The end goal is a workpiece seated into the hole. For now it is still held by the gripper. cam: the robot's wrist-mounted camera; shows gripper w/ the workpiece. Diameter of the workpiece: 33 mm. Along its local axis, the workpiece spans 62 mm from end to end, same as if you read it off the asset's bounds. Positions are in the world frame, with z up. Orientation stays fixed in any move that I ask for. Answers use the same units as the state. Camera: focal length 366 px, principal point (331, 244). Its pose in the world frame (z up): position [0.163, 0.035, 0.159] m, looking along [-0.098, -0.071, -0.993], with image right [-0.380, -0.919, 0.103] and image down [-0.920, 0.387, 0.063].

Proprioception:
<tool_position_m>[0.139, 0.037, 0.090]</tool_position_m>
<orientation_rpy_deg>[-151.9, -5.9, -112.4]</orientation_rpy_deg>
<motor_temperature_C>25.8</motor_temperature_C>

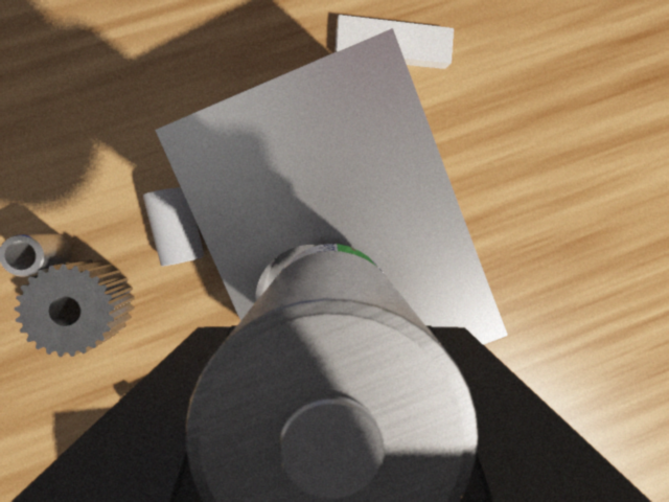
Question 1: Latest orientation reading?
[-151.9, -5.9, -112.4]
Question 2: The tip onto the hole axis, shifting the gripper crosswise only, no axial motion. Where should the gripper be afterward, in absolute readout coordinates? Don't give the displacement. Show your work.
Now at [0.139, 0.037, 0.090]
Move by [0.000, 0.006, -0.001]
x: 0.139 + 0.000 = 0.139
y: 0.037 + 0.006 = 0.043
z: 0.090 - 0.001 = 0.089
Final answer: [0.139, 0.043, 0.089]
